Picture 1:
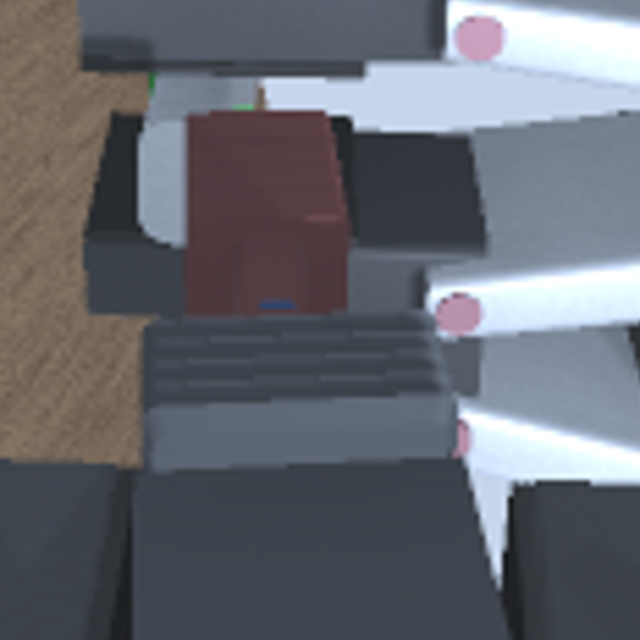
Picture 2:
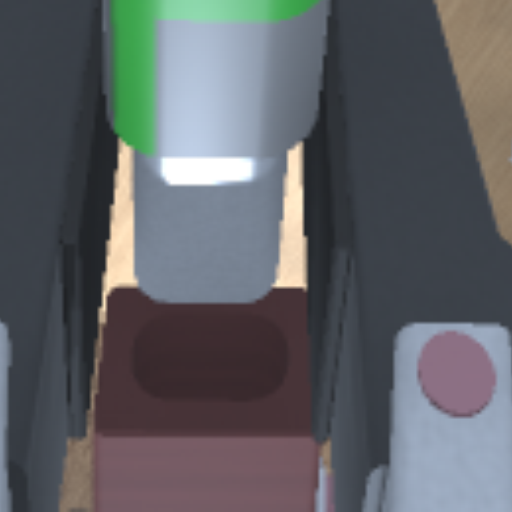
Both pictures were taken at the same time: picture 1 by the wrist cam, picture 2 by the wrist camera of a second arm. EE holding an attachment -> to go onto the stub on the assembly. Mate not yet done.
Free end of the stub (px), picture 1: [176, 183]
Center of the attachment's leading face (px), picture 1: [255, 200]
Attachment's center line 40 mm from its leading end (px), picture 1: [287, 519]
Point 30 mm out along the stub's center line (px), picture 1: [130, 398]
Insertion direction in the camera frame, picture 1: [0.00, -0.36, 0.93]
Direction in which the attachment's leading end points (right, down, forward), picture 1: [-0.12, -0.37, 0.92]
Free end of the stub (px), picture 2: [206, 262]
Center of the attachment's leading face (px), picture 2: [210, 355]
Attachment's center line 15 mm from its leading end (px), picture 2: [206, 469]
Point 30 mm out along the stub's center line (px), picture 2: [199, 436]
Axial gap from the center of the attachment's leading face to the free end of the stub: 1.2 mm
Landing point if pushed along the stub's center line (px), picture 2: [210, 347]
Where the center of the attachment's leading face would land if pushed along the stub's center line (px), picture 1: [256, 193]

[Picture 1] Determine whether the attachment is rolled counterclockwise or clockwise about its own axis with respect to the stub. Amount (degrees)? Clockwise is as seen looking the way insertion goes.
0°

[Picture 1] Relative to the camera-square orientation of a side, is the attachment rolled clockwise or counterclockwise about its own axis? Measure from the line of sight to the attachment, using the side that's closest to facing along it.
Clockwise

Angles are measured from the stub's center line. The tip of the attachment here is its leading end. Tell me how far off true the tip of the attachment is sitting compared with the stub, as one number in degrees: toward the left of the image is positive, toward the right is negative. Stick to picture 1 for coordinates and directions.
7°

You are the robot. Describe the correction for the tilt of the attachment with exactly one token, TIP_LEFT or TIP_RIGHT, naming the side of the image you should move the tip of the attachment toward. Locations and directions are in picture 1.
TIP_RIGHT
